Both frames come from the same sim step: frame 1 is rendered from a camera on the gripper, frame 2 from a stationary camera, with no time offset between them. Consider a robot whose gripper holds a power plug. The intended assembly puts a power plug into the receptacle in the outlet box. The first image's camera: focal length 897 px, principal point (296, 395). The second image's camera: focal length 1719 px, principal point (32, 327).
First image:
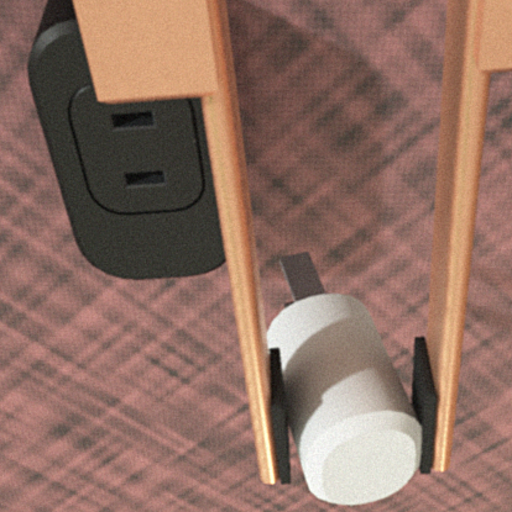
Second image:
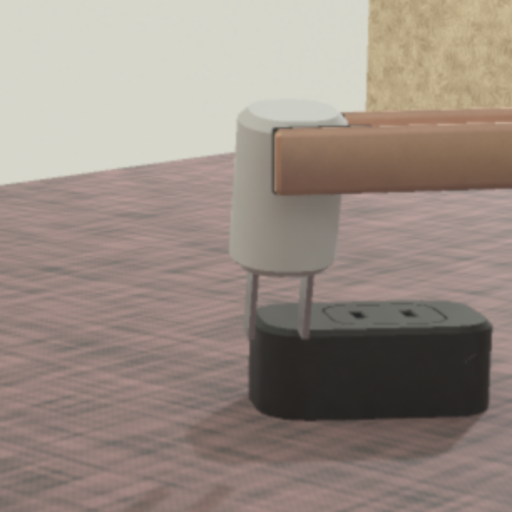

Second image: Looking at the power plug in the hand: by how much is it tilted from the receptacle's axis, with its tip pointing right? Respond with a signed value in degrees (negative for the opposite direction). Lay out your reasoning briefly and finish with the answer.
Tip at (275, 335)
50 mm back along its center line: (291, 129)
If it were straight, that would be at (279, 120)
The difference has a component of 13.3 px right
At about 4.51 px/mm, that's 13.3 / 4.51 = 2.9 mm
Its rear end leans asin(2.9 / 50) = 3° that way, so its tip points left
Answer: -3
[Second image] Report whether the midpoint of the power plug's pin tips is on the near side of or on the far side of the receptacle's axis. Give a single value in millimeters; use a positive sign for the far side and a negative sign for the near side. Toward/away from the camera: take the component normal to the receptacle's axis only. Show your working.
The second image: tip at (275, 335), receptacle at (383, 314)
The first image: tip at (295, 279), receptacle at (138, 151)
Let g be the gap along the axis, d the offset away from the second image's camera, and s the offset to the right in the second image
s ≈ -25.6 mm
In the second image it looks -5.7 mm out along the axis: 0.98 g + 0.21 d + 0.01 s = -5.7
In the first image it looks 36.5 mm across the axis (right is positive): -1.0 d - 0.07 s = 36.5
Solving: g = 1.9 mm, d = -34.7 mm
Answer: -34.7
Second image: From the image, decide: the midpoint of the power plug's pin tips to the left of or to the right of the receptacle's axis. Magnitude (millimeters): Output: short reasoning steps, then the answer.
Tip at (275, 335), receptacle at (383, 314)
Gap along the axis ≈ 1.8 mm
Pushed straight in, it lands at (275, 342)
Its miss has a component of 107.5 px left
Scale that way ≈ 4.2 px/mm
Offset = 107.5 / 4.2 = 25.6 mm
Answer: 25.6 mm left
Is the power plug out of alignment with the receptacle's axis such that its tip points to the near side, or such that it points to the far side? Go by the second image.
far side
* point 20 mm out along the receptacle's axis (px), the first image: (130, 213)
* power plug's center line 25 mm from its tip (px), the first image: (325, 356)
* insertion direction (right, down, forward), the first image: [-0.04, -0.73, 0.68]
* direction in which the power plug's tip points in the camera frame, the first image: [-0.24, -0.70, 0.68]
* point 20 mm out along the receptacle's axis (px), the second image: (386, 235)
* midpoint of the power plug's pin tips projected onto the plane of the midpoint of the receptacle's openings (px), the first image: (295, 274)
